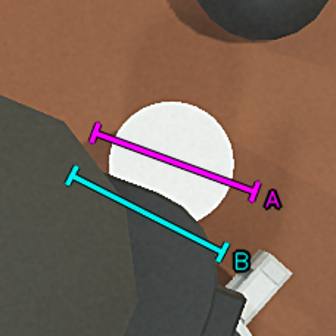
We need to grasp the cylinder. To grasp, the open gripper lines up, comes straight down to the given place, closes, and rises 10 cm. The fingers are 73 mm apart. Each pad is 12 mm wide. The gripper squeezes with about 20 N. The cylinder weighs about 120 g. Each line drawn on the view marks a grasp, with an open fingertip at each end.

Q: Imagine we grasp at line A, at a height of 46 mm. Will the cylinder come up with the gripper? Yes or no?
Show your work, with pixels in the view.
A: Open fingertips: [95, 132] and [254, 191]
Way in: clear.
The fingers overlap it by 16 mm from their tips.
Width at the pads: 51 mm
Once gripped, the pads press on it head-on.
Weight: about 120 g
Center of mass: [171, 166], 2 mm horizontally from the middle of where it's gripped
The pads can hold that.
Answer: Yes
